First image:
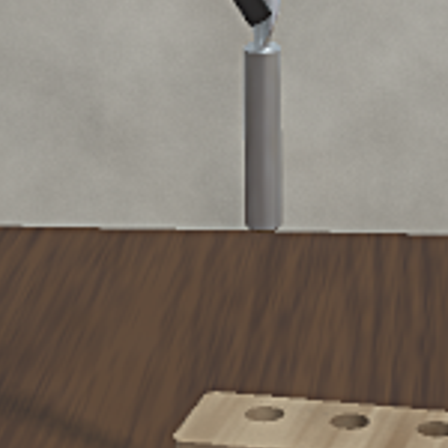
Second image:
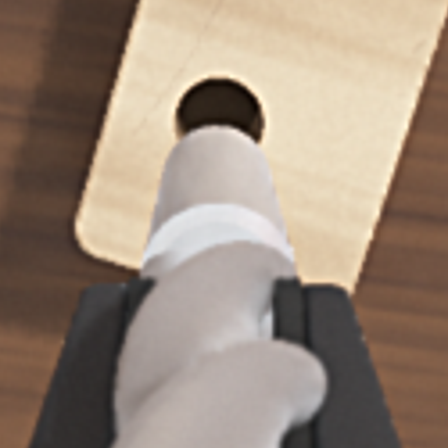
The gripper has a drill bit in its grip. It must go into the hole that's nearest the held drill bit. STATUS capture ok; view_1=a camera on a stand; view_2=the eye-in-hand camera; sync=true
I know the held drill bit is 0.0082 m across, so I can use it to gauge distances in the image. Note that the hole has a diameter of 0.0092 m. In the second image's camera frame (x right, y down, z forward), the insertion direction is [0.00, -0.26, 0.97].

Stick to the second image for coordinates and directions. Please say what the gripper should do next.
It's lined up and straight, so push it straight in.
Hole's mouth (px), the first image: (264, 414)
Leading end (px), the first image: (263, 228)
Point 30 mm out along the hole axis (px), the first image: (262, 290)
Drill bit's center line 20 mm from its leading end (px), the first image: (262, 141)
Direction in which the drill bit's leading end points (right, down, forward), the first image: [-0.02, 0.94, 0.35]
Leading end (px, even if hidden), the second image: (216, 180)
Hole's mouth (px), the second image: (219, 123)
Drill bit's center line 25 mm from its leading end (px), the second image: (217, 233)
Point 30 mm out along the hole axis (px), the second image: (220, 160)
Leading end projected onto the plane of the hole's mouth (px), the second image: (215, 119)
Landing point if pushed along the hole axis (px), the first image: (265, 413)
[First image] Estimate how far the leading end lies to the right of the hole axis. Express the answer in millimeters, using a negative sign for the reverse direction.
0
